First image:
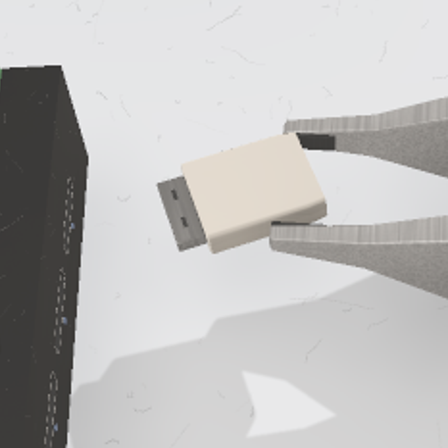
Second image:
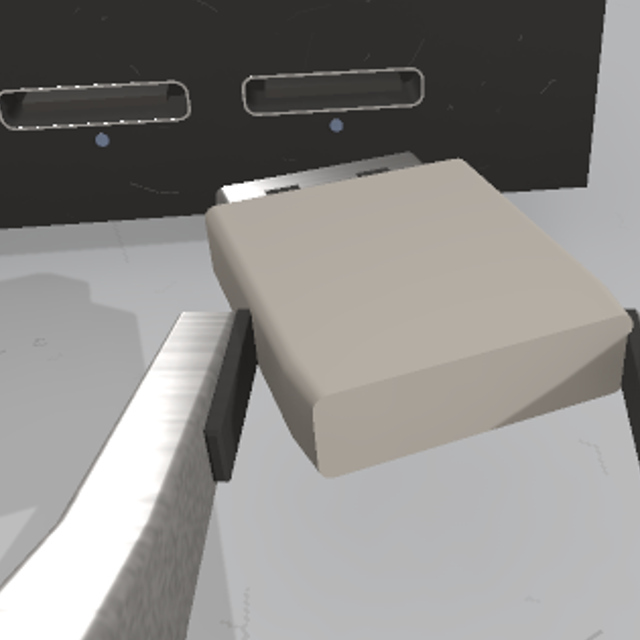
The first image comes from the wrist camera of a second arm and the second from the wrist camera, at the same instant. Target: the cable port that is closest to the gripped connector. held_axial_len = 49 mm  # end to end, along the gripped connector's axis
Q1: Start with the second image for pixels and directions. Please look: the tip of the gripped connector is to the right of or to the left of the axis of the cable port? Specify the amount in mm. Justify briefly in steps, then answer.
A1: Tip at (319, 185), cable port at (334, 91)
Gap along the axis ≈ 32.4 mm
Pushed straight in, it lands at (310, 90)
Its miss has a component of 23.3 px left
Scale that way ≈ 6.29 px/mm
Offset = 23.3 / 6.29 = 3.7 mm
Final answer: Left, 3.7 mm
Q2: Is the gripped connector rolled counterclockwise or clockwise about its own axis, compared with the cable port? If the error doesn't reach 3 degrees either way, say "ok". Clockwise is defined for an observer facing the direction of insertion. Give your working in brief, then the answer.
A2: Across its tip, its midline runs from (216, 205) to (415, 167)
Matched to the cable port, that would run from (216, 205) to (415, 167)
So it's rolled about 0°
Final answer: ok
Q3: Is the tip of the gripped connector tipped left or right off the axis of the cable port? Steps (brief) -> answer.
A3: Tip at (319, 185)
30 mm back along its center line: (404, 295)
If it were straight, that would be at (331, 318)
The difference has a component of 75.2 px right
At about 9.36 px/mm, that's 75.2 / 9.36 = 8.0 mm
Its tail end leans asin(8.0 / 30) = 15° that way, so its tip points left
Final answer: Left
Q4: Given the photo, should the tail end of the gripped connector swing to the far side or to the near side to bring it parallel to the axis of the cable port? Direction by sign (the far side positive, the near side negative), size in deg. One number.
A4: 2
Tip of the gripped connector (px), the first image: (167, 217)
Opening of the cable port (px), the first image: (68, 215)
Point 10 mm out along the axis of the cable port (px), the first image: (99, 213)
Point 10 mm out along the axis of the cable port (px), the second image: (337, 117)
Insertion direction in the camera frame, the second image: [-0.14, -0.58, 0.80]
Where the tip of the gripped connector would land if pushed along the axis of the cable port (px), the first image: (67, 223)
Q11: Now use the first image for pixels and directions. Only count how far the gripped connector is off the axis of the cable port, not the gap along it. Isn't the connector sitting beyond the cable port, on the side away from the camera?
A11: No
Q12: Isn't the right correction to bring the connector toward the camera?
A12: No
